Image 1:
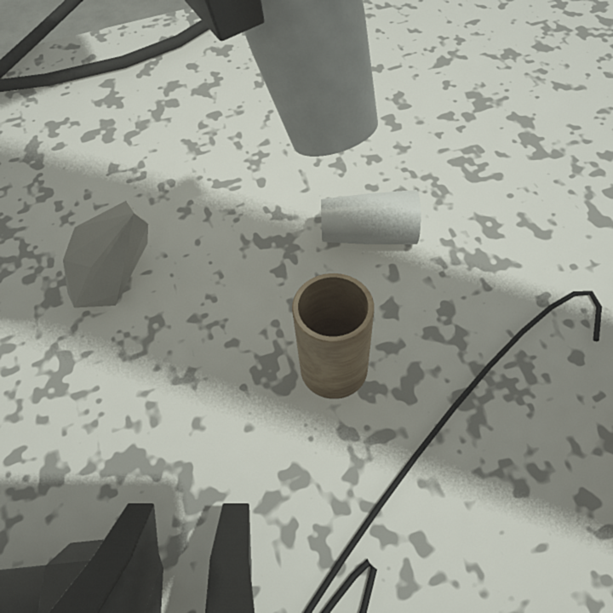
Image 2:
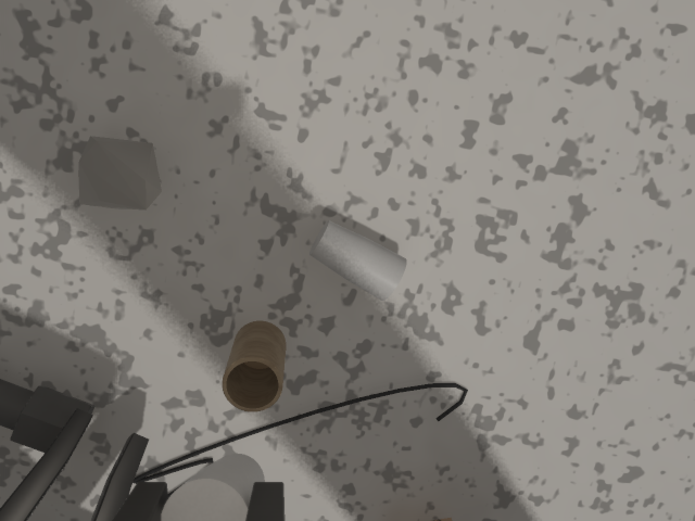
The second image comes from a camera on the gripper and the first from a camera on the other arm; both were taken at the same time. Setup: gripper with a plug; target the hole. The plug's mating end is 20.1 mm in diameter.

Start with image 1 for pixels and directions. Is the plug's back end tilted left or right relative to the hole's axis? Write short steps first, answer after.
Tip at (334, 133)
20 mm back along its center line: (305, 24)
If it were straight, that would be at (334, 33)
The difference has a component of 29.5 px left
At about 6.06 px/mm, that's 29.5 / 6.06 = 4.9 mm
Its back end leans asin(4.9 / 20) = 14° that way, so its tip points right
Answer: Left

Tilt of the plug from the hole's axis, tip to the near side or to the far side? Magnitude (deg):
Near side, 15°

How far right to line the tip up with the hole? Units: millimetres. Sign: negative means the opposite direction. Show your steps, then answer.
Tip at (334, 133), hole at (333, 305)
Gap along the axis ≈ 62.8 mm
Pushed straight in, it lands at (336, 306)
Its miss has a component of 3.1 px right
Scale that way ≈ 3.43 px/mm
Offset = 3.1 / 3.43 = 0.9 mm
Answer: -0.9
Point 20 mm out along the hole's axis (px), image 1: (332, 265)
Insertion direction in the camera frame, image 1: [0.05, 0.53, 0.85]
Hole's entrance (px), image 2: (252, 385)
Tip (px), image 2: (236, 482)
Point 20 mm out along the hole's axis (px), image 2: (247, 409)
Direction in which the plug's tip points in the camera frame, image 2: [0.02, 0.10, 1.00]
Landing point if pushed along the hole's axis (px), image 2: (254, 386)
